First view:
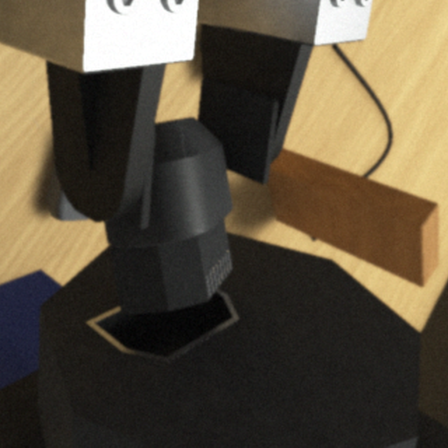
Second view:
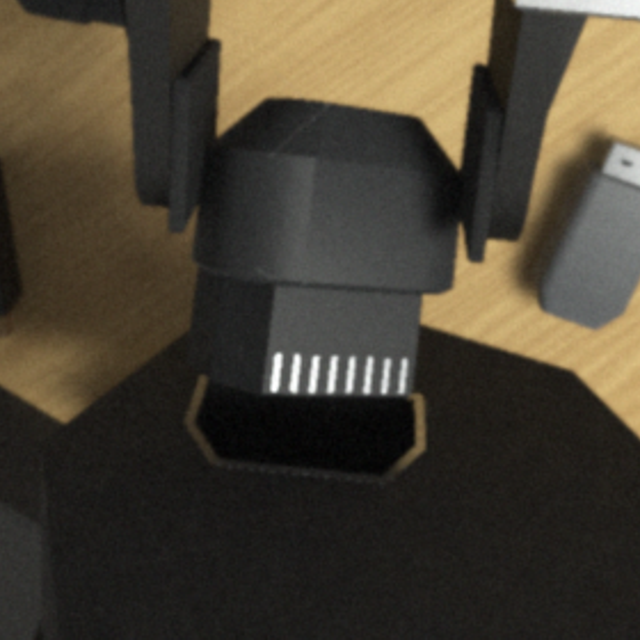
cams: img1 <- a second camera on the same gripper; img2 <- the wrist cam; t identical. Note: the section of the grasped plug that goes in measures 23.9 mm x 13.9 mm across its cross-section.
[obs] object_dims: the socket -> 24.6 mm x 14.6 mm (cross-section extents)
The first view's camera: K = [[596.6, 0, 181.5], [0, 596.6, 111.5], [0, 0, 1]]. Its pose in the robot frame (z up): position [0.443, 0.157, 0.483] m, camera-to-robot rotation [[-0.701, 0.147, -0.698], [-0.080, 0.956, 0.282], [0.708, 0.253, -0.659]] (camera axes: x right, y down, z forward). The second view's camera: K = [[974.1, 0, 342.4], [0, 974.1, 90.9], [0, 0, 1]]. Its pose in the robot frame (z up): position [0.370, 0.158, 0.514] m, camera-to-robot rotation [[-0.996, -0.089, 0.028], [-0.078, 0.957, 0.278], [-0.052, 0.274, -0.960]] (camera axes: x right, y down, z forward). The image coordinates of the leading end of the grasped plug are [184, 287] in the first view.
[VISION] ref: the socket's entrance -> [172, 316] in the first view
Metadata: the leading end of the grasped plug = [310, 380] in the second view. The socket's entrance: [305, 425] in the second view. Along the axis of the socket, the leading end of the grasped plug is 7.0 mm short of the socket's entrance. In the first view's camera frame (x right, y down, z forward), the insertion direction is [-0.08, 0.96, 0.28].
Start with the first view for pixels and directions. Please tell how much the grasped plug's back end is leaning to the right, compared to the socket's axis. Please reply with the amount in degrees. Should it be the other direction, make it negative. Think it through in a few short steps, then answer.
Leading end at [184, 287]
20 mm back along its center line: [165, 175]
If it were straight, that would be at [194, 182]
The difference has a component of 29.9 px to the left
At about 5.8 px/mm, that's 29.9 / 5.8 = 5.2 mm
Its back end leans asin(5.2 / 20) = 15° that way, so its leading end points to the right
Final answer: -15
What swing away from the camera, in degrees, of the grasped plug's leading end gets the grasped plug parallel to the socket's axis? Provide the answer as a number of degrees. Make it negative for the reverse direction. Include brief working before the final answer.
If it were straight, the grasped plug would be seen about 58° from end-on
It's seen about 74° from end-on
Its back end leans 74 - 58 = 16° further from the camera, so its leading end points nearer to the camera
Final answer: 16
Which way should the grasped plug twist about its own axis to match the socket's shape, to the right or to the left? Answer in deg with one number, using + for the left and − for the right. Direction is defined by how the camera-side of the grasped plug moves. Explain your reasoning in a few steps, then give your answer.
Across its leading end, its midline runs from [148, 289] to [221, 284]
Matched to the socket, that would run from [158, 283] to [212, 291]
So it's rolled about 27° to the right
Final answer: 27
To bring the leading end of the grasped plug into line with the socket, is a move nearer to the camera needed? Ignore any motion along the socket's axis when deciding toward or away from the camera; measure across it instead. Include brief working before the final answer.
The first view: leading end at [184, 287], socket at [172, 316]
The second view: leading end at [310, 380], socket at [305, 425]
Let g be the gap along the axis, d the offset away from the first view's camera, and s the offset to the right in the first view
s ≈ 1.6 mm
In the first view it looks 5.0 mm out along the axis: 0.82 g + 0.57 d = 5.0
In the second view it looks 0.1 mm across the axis (right is positive): 0.77 d + 0.64 s = 0.1
Solving: g = 6.9 mm, d = -1.2 mm
Final answer: No
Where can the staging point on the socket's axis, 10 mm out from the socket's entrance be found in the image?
[177, 267]
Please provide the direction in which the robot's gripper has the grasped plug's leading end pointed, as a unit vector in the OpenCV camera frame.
[0.17, 0.99, 0.00]
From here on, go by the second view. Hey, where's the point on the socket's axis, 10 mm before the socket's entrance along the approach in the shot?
[312, 346]
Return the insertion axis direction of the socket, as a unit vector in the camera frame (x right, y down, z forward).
[-0.08, 0.96, 0.28]
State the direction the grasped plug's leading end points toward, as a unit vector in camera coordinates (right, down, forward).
[-0.12, 0.99, -0.09]
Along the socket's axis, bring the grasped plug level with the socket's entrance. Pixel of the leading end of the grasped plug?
[306, 436]
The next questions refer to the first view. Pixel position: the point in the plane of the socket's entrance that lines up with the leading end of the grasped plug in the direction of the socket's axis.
[180, 321]
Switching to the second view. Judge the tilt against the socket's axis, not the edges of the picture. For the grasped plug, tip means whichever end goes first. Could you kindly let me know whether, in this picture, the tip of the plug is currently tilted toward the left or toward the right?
The tip is tilted toward the left.
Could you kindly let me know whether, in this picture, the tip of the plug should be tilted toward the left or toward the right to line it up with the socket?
The tip should be tilted toward the right.
